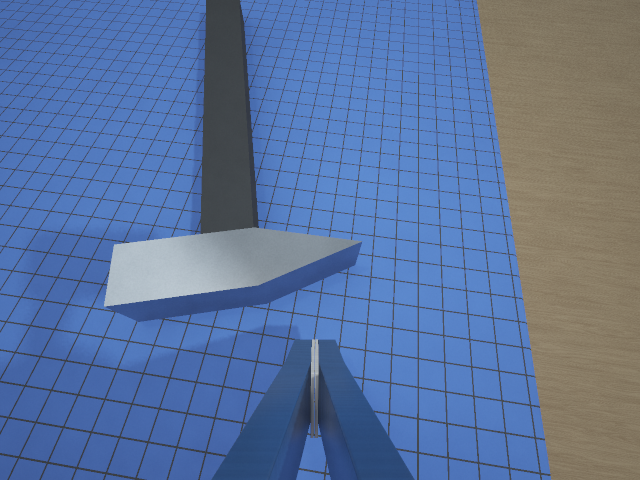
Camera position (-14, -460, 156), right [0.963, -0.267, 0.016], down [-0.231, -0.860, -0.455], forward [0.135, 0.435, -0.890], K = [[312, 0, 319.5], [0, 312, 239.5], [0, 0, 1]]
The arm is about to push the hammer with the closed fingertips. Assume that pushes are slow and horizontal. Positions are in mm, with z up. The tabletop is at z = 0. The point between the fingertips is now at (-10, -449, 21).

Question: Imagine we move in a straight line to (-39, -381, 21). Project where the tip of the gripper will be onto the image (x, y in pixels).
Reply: (220, 236)

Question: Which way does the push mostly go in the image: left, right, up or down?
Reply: up

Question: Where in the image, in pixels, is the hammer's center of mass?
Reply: (224, 244)

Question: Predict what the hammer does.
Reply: It slides along with almost no turn.
